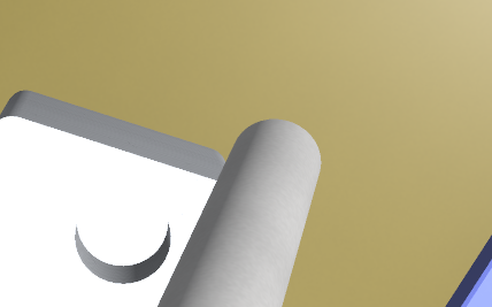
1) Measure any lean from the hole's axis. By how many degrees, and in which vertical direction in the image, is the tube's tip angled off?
10° up
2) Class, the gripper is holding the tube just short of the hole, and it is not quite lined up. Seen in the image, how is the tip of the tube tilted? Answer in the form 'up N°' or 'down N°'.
up 10°
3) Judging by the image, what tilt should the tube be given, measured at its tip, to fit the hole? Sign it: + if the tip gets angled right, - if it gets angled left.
-13°
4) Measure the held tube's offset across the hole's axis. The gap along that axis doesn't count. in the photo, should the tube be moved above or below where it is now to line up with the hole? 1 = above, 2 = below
2
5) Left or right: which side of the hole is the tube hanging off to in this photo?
right
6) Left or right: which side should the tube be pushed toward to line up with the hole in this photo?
left
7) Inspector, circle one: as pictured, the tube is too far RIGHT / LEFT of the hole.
Right
